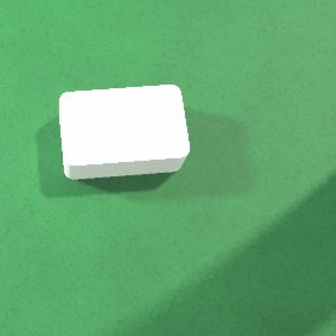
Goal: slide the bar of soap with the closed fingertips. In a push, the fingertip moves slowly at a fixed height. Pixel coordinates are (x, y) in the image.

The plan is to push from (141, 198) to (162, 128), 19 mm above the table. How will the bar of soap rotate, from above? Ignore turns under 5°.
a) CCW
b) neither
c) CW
a
